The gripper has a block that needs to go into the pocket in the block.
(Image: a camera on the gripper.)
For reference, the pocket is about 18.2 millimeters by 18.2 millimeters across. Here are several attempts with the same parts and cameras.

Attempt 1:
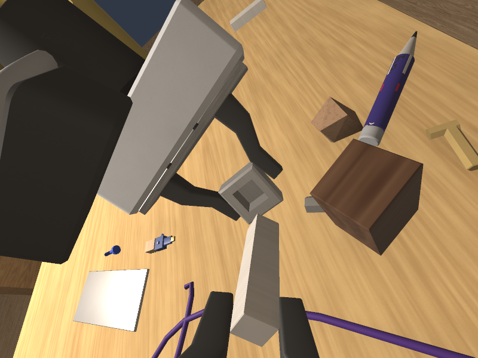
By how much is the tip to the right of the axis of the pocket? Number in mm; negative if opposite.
9

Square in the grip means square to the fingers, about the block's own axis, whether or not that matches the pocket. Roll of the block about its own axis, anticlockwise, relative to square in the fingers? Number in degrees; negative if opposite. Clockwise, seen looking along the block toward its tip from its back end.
-24

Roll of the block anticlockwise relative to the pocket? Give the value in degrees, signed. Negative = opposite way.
24

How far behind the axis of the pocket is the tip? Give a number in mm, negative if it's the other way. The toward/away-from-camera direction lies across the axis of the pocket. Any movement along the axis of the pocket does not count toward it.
10

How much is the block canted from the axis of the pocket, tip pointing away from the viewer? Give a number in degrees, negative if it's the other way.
-5

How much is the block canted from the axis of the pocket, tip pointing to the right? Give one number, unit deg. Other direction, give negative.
3

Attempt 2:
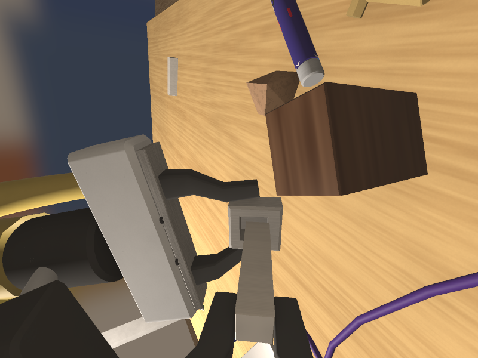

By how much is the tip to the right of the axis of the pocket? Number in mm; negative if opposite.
2

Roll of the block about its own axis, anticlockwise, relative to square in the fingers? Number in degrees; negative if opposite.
0

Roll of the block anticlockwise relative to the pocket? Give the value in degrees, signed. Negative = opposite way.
-1

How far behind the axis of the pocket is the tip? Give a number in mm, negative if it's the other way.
1

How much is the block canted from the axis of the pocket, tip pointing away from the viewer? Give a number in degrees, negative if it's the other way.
0

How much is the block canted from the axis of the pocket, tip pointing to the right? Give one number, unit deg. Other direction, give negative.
0
